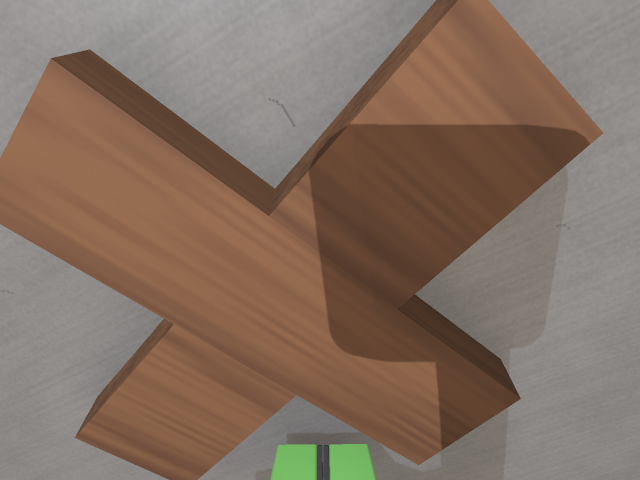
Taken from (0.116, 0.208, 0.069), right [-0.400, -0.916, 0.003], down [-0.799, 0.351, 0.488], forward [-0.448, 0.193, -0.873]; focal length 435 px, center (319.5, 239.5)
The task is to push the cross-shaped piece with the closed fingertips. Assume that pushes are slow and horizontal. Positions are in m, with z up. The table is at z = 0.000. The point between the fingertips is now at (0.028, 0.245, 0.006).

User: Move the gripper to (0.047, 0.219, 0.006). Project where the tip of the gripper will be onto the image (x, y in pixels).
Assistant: (404, 376)

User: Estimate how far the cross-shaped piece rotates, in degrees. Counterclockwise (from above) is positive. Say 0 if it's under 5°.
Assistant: 24

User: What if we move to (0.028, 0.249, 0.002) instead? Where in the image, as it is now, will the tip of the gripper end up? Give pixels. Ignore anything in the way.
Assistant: (306, 453)
